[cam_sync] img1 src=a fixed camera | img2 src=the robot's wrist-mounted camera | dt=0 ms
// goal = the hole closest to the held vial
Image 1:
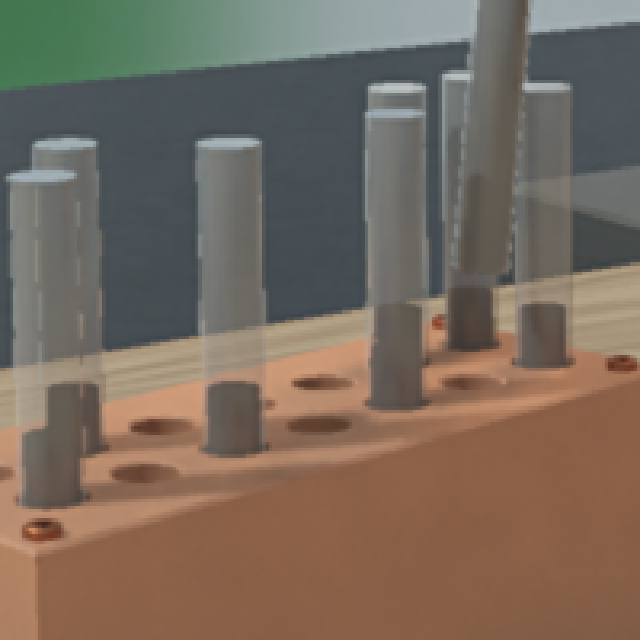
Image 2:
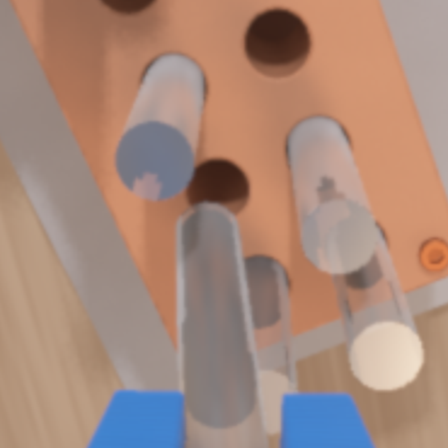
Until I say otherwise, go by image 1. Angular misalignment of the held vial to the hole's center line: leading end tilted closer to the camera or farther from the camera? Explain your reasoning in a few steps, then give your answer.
If it were straight, the held vial would be seen about 77° from end-on
It's seen about 82° from end-on
Its back end leans 82 - 77 = 5° farther from the camera, so its leading end points closer to the camera
Answer: Closer

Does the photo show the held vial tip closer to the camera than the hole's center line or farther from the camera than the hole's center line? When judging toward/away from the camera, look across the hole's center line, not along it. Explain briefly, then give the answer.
Image 1: leading end at [480, 271], hole at [472, 381]
Image 2: leading end at [207, 230], hole at [217, 191]
Let g be the gap along the axis, d the offset away from image 1's camera, and s the offset to the right in image 1
s ≈ 1.6 mm
In image 1 it looks 19.8 mm out along the axis: 0.96 g + 0.27 d = 19.8
In image 2 it looks -1.3 mm across the axis (right is positive): 0.95 d - 0.32 s = -1.3
Solving: g = 20.9 mm, d = -0.8 mm
Answer: Closer

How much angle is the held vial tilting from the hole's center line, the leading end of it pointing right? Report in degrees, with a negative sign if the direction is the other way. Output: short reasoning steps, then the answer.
Leading end at [480, 271]
30 mm back along its center line: [494, 107]
If it were straight, that would be at [479, 108]
The difference has a component of 14.7 px right
At about 5.54 px/mm, that's 14.7 / 5.54 = 2.7 mm
Its back end leans asin(2.7 / 30) = 5° that way, so its leading end points left
Answer: -5
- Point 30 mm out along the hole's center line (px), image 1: [471, 221]
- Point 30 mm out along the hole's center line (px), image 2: [214, 240]
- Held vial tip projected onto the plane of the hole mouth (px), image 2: [210, 197]
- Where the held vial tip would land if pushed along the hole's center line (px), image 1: [480, 382]
